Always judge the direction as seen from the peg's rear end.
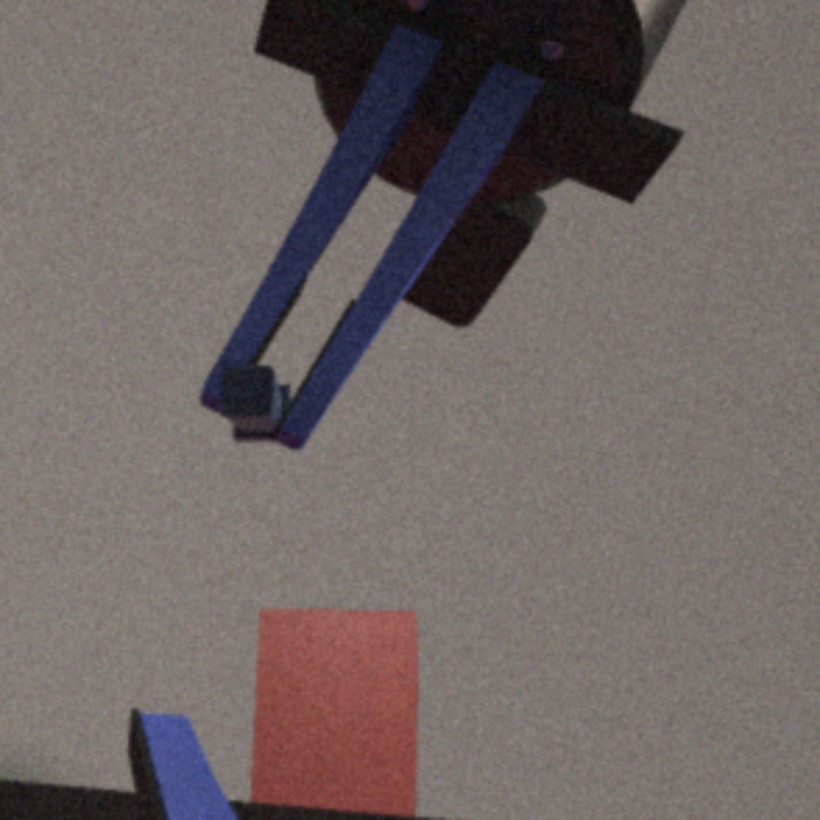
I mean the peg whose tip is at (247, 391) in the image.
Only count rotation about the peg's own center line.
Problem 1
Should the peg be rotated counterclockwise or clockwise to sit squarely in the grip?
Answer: Counterclockwise
